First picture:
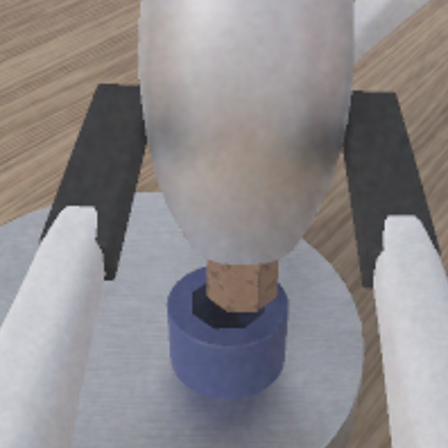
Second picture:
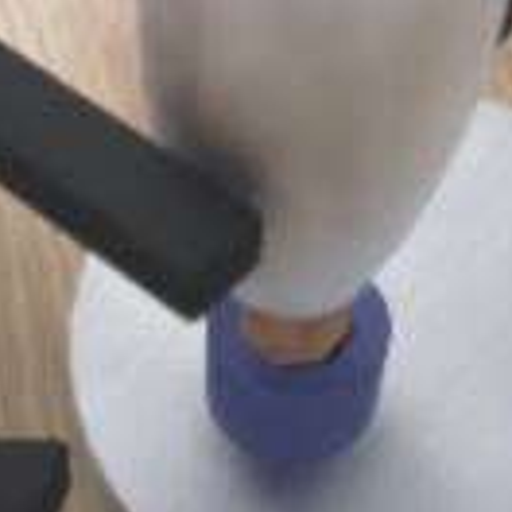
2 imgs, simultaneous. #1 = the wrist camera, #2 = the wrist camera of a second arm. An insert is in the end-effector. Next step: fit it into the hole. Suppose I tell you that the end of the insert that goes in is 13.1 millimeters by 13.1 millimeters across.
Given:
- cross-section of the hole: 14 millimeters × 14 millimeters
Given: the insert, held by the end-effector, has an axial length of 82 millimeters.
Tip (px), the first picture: (241, 289)
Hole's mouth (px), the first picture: (227, 302)
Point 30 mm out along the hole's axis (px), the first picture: (228, 182)
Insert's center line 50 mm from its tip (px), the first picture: (246, 62)
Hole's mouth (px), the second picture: (299, 319)
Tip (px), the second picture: (291, 320)
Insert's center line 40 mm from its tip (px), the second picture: (315, 79)
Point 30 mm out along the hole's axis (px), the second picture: (316, 156)
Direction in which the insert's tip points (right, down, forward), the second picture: [-0.08, 0.61, 0.79]
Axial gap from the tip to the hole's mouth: 3.3 mm
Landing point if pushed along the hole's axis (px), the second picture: (290, 335)
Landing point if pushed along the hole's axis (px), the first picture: (241, 300)

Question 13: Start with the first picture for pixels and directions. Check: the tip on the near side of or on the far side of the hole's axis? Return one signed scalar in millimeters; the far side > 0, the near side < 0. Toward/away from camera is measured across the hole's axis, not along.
0.6

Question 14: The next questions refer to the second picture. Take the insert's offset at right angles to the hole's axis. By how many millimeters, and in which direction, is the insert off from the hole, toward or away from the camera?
2.5 mm toward the camera

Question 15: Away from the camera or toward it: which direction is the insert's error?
Toward the camera.
